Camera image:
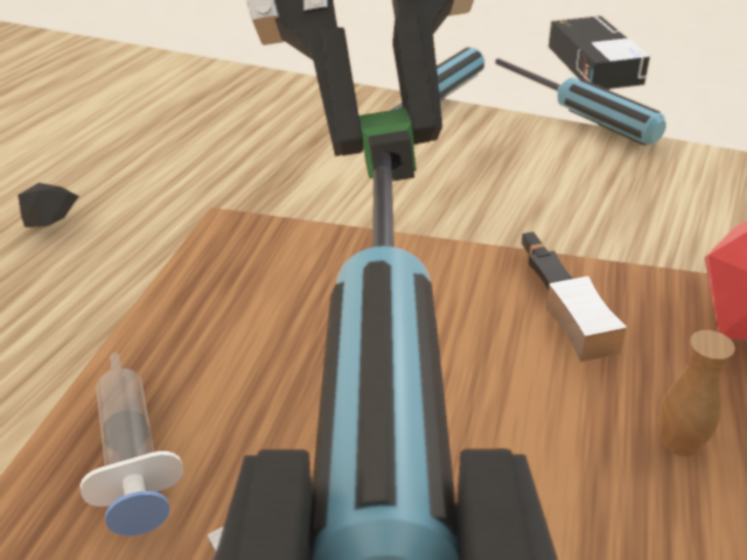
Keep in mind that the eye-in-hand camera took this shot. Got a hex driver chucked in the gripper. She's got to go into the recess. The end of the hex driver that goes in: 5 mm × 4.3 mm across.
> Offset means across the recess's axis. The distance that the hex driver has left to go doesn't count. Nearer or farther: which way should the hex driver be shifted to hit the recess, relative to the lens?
Farther
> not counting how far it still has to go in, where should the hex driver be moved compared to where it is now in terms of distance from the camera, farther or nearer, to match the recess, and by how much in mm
farther, 2.9 mm
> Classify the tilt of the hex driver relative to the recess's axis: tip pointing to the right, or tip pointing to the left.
right
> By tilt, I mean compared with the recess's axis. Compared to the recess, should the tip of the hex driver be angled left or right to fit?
Left.
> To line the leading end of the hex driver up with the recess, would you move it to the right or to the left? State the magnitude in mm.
right, 2.6 mm
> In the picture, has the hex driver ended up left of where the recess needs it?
Yes
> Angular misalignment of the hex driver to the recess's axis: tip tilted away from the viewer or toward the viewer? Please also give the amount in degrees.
toward, 1°
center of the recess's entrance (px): [393, 161]
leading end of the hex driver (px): [382, 159]
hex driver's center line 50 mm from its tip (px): [383, 251]
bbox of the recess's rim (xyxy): [384, 153, 402, 170]
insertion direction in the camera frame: [-0.09, -0.48, 0.87]
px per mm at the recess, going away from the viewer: 3.4
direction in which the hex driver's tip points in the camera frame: [0.01, -0.53, 0.85]
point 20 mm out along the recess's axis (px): [402, 190]
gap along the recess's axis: 3.1 mm
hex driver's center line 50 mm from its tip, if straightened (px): [405, 241]
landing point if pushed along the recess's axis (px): [381, 155]
